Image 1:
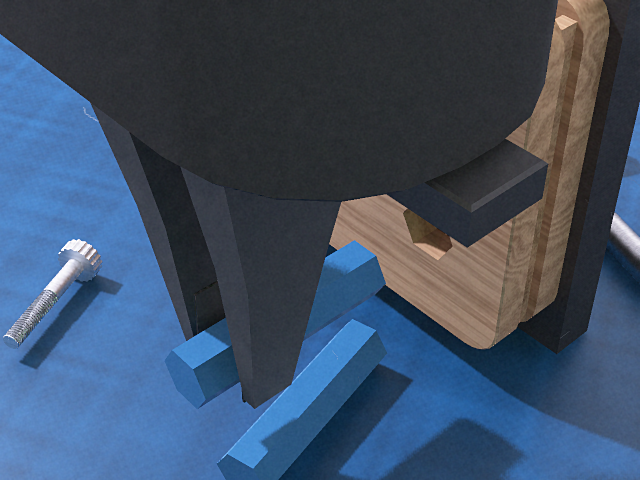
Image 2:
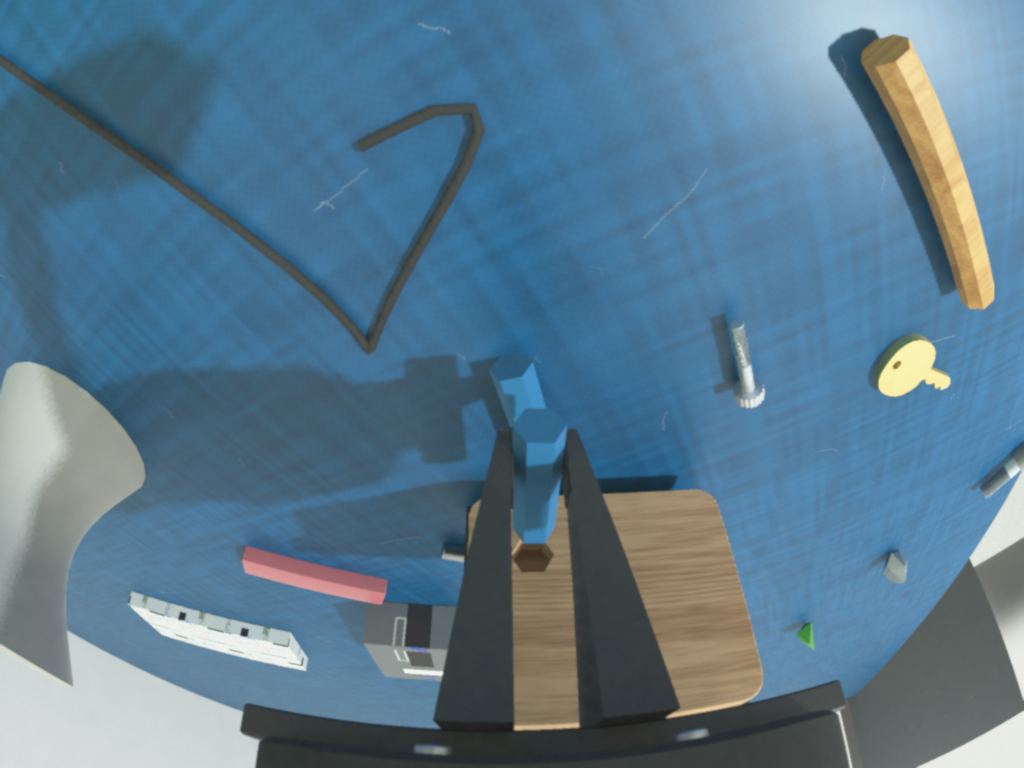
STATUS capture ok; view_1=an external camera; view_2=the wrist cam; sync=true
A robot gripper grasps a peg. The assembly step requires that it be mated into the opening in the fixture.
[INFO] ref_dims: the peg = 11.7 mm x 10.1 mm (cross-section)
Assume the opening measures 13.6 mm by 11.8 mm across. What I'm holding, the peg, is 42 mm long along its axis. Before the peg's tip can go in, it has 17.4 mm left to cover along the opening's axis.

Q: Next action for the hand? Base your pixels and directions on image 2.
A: It's lined up and straight, so slide it straight in.
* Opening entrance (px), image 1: (427, 229)
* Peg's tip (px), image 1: (364, 267)
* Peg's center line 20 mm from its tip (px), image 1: (284, 317)
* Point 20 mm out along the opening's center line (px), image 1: (353, 275)
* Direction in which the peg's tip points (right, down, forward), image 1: [0.74, -0.44, 0.51]
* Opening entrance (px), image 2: (532, 555)
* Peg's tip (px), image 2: (533, 527)
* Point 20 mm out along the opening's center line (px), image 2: (534, 521)
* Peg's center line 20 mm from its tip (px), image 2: (536, 486)
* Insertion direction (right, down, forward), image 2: [0.00, 0.74, 0.68]
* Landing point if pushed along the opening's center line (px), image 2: (531, 556)
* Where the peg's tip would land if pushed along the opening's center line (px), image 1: (428, 227)
